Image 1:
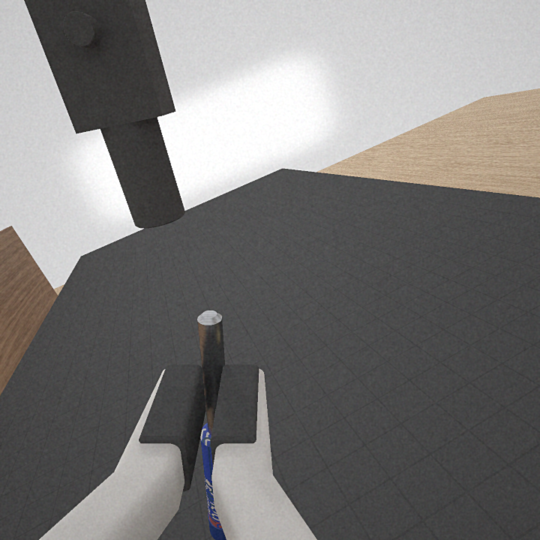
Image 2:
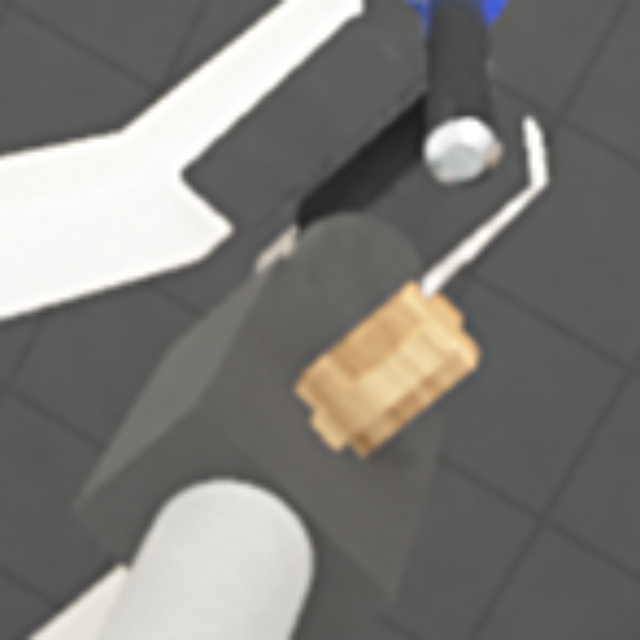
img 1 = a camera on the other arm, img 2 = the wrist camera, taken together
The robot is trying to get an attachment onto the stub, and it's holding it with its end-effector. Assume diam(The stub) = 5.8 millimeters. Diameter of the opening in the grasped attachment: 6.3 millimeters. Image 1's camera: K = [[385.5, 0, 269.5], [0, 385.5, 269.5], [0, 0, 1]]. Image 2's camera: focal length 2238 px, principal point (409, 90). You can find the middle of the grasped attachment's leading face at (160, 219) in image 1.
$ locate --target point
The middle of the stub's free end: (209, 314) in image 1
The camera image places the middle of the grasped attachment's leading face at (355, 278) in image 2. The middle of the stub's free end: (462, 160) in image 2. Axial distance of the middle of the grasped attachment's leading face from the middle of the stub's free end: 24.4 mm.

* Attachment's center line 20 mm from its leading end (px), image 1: (125, 111)
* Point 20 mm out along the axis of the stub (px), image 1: (203, 233)
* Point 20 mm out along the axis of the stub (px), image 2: (468, 279)
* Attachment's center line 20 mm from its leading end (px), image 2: (302, 396)
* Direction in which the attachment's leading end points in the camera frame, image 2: [0.14, -0.29, 0.95]
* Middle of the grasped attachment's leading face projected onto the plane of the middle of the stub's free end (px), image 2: (362, 132)
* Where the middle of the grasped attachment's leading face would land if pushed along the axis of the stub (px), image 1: (174, 323)
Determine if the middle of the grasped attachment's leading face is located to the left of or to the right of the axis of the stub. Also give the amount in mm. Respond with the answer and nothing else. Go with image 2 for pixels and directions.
8.1 mm left
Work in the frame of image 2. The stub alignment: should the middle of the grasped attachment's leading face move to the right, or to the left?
Right
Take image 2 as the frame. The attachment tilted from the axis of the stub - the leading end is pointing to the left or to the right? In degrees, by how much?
8 degrees right
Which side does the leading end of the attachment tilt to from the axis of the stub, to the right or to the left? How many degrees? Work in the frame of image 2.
8 degrees right
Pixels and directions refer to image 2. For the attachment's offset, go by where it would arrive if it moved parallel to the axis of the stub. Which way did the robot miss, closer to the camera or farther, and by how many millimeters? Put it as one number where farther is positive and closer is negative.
-2.5 mm
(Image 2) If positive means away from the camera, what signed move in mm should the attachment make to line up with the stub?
+2.5 mm
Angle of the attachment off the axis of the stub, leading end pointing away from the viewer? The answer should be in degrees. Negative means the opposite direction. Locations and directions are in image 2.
7
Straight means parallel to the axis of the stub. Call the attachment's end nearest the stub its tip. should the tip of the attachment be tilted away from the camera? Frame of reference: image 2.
no
